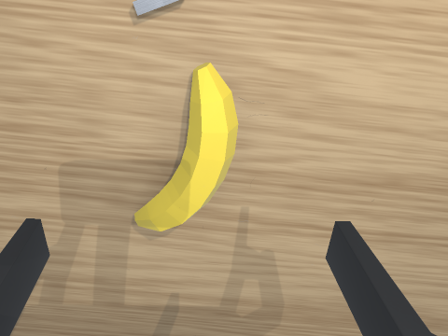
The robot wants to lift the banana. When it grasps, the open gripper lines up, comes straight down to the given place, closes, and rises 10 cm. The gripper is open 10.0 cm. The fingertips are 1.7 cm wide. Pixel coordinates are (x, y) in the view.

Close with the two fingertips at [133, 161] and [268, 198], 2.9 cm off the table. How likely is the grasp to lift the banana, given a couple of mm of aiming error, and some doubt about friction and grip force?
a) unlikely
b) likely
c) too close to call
c
